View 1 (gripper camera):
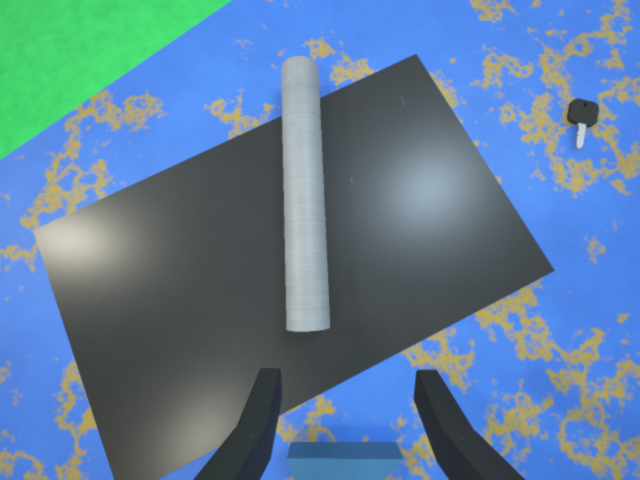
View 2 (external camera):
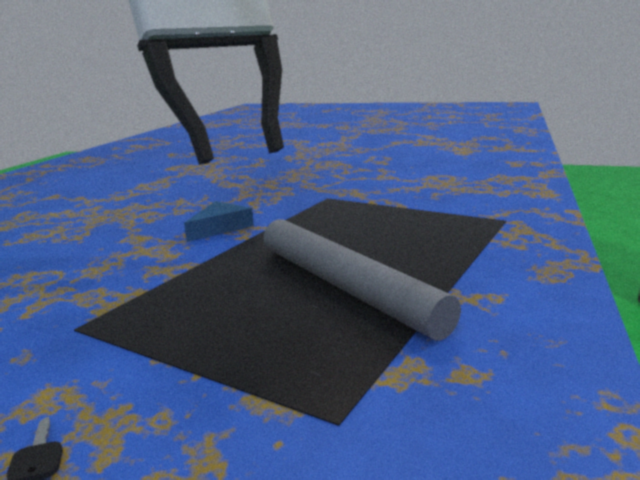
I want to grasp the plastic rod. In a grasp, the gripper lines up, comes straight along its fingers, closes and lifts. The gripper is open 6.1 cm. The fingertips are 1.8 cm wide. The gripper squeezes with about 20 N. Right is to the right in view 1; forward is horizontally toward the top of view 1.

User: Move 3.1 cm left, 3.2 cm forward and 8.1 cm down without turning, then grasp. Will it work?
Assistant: Yes.

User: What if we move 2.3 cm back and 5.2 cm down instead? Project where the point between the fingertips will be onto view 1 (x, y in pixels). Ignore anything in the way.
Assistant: (342, 397)

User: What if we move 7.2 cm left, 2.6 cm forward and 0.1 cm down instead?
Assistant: (198, 326)
